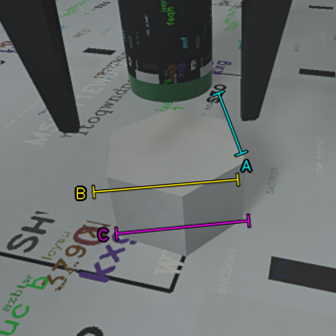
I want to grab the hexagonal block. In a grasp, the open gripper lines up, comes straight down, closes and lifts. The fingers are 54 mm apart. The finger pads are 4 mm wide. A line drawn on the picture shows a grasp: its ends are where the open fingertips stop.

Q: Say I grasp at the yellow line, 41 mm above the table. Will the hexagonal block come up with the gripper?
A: No
